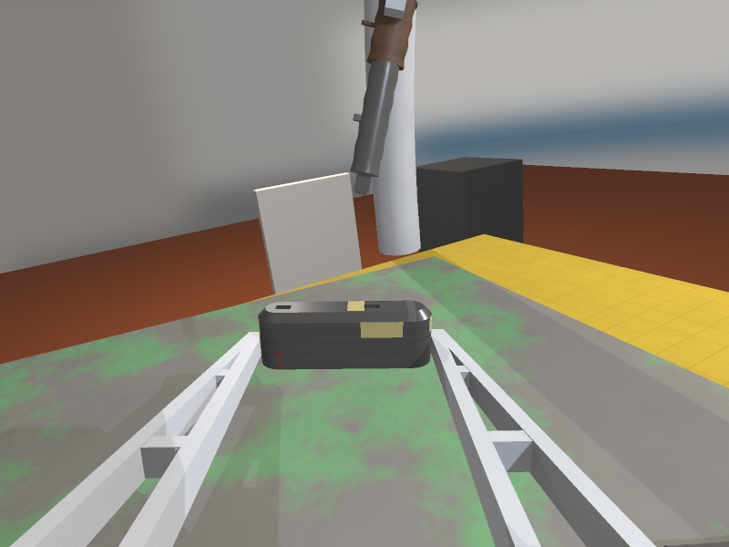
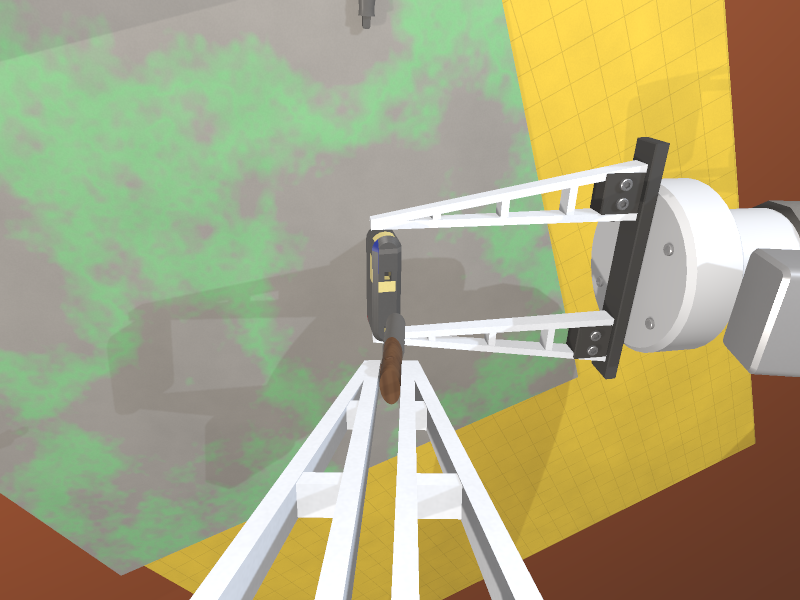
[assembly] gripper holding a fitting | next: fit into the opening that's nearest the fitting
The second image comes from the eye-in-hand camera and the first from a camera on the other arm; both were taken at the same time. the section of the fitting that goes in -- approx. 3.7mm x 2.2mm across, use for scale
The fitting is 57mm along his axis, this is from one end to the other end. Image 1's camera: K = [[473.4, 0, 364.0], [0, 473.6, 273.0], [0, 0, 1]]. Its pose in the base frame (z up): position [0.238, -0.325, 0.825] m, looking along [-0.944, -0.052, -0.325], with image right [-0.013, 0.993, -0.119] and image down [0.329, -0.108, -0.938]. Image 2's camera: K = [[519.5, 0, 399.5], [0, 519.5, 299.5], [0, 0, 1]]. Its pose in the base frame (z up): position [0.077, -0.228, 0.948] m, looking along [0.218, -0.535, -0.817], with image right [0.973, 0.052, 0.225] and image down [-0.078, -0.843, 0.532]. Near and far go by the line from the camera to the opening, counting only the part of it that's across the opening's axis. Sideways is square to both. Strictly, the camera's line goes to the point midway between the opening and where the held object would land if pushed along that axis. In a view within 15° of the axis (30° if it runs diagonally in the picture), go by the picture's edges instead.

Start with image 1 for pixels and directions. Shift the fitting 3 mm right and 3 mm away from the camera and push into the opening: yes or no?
No. That move goes the wrong way. Tilt the fitting's back end 12° left and 14° towards the camera, pivoting on its tip. Twist it 6° clockwise, as seen from its back end. Shift the fitting 3 mm right and 3 mm towards the camera. Then slide it straight in.
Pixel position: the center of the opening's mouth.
(371,306)
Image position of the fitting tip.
(360,194)
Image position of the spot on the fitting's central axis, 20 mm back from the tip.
(375,117)
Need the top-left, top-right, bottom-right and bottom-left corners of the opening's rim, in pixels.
(364,304), (379,304), (379,308), (364,308)
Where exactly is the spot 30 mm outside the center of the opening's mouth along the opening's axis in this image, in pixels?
(370,197)
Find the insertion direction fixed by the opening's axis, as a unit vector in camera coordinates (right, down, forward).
[0.01, 0.95, 0.32]
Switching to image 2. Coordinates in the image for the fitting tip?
(396,319)
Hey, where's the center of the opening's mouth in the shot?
(387,276)
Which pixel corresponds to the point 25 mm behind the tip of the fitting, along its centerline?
(393,343)
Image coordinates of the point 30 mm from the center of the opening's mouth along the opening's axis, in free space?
(405,311)
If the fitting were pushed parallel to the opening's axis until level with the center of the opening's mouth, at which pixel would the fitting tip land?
(380,283)
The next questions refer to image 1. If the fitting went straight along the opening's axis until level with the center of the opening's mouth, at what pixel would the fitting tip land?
(362,302)
